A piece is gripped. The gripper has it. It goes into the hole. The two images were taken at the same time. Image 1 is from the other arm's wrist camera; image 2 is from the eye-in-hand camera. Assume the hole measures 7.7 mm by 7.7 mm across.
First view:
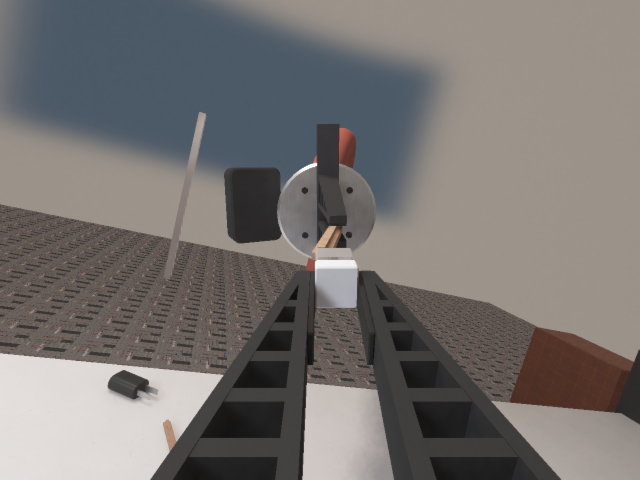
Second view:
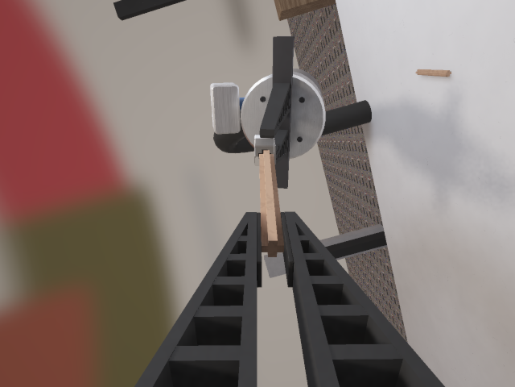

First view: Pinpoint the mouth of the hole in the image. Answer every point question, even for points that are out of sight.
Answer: [333, 264]
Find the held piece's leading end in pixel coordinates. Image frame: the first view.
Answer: [321, 256]
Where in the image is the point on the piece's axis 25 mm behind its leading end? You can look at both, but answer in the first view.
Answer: [328, 243]
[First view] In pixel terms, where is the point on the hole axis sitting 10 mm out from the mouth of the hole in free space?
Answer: [332, 257]
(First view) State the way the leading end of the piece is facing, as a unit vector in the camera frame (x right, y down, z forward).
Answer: [-0.13, 0.19, -0.97]
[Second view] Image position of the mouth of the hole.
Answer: [264, 156]
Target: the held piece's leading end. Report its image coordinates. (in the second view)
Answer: [266, 156]
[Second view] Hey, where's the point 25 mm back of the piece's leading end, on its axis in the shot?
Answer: [268, 181]
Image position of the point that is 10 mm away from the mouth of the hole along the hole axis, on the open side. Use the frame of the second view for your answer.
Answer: [265, 161]
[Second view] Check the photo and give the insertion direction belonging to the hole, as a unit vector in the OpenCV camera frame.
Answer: [0.00, -0.44, 0.90]
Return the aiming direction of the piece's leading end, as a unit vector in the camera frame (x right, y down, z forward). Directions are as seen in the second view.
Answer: [0.00, -0.55, 0.83]
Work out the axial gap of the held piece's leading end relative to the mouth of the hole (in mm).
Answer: 14
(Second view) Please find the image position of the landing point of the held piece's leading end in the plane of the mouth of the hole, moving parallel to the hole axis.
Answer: [265, 148]
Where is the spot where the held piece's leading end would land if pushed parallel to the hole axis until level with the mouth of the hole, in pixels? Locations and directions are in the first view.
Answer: [321, 266]
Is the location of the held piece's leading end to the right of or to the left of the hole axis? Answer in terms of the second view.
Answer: Right
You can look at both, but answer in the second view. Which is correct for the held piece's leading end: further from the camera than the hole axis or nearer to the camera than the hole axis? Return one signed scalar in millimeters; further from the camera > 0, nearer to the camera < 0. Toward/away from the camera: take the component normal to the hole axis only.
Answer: -4
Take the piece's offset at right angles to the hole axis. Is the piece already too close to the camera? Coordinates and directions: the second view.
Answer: Yes
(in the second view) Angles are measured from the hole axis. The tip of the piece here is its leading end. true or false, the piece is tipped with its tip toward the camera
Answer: true
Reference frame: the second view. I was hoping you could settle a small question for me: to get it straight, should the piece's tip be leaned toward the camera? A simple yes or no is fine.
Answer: No
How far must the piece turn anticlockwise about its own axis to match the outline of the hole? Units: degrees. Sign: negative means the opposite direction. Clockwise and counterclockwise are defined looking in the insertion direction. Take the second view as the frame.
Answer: 0
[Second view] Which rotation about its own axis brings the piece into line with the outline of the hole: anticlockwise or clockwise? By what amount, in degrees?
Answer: 0°
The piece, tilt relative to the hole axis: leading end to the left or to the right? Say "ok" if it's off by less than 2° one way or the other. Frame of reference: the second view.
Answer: ok
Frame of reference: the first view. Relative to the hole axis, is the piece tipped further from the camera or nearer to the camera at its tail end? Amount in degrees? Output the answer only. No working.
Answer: 1° further
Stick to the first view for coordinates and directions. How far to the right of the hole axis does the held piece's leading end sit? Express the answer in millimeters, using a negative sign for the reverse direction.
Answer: -4
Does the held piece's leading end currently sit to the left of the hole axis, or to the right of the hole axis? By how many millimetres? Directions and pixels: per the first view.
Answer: 4 mm left
